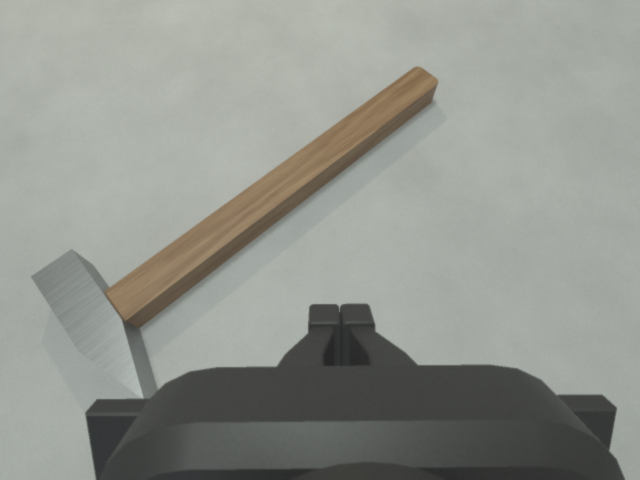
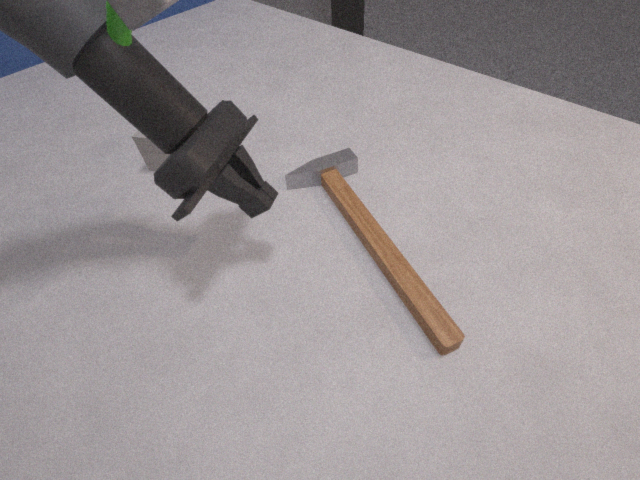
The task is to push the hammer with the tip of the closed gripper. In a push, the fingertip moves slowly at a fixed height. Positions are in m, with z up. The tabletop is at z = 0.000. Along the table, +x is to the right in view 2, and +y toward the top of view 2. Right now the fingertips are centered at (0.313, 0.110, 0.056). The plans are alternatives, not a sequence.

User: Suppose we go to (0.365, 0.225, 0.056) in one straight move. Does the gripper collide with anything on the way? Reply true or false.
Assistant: false

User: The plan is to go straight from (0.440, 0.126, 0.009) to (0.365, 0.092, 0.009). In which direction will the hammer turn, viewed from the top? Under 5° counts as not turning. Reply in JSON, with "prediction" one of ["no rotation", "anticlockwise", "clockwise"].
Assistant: {"prediction": "clockwise"}

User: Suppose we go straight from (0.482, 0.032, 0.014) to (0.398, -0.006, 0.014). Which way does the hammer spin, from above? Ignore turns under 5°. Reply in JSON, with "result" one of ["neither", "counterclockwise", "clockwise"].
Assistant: {"result": "clockwise"}

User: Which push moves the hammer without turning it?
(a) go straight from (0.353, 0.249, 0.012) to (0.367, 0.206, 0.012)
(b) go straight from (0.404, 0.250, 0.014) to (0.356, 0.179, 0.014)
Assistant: (a)

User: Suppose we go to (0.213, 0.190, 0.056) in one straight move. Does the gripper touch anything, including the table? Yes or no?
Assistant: No

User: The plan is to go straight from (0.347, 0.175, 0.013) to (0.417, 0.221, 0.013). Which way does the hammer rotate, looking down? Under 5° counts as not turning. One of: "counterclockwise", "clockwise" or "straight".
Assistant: counterclockwise
